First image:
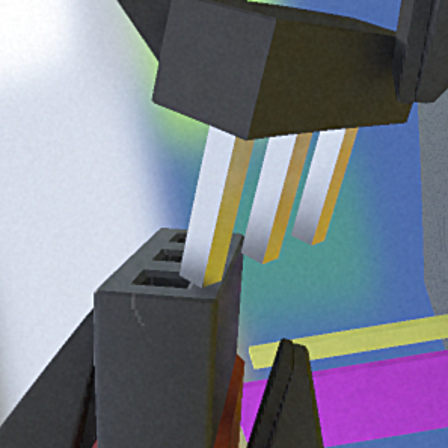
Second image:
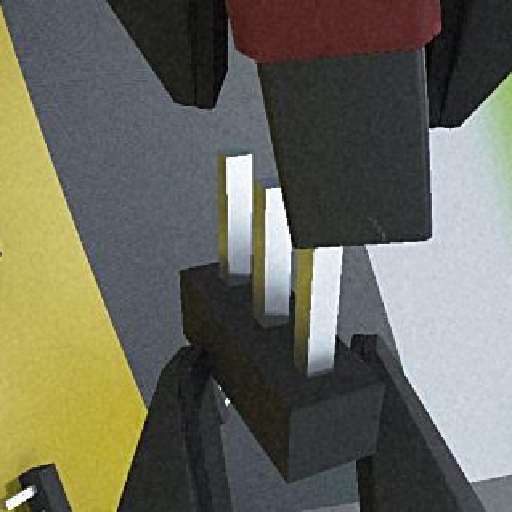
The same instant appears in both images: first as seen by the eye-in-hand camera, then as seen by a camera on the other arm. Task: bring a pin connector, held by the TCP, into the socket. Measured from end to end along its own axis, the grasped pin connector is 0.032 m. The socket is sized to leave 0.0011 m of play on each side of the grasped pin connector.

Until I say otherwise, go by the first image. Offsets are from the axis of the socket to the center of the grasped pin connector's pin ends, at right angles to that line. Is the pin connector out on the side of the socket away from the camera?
No
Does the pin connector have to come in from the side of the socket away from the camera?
No
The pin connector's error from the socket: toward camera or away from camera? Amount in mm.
Toward camera, 3.9 mm.
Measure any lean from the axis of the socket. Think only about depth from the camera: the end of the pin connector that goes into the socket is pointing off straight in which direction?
Away from the camera
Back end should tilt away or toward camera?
away
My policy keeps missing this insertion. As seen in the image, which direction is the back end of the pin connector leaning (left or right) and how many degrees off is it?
Right, 8 degrees
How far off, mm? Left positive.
-10.4 mm
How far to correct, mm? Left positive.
10.4 mm
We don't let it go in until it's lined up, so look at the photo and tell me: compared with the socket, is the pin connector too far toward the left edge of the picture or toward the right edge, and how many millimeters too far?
Toward the right edge, 10.4 mm
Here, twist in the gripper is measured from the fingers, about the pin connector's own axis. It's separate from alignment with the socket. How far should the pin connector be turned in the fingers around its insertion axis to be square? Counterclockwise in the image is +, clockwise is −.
33°
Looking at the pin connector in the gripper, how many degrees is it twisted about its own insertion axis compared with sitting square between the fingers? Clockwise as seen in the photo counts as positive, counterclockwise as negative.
33°
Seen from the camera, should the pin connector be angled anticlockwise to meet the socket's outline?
Yes
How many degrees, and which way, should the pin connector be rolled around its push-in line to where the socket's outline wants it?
32° counterclockwise.
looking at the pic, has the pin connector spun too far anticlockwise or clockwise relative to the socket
clockwise
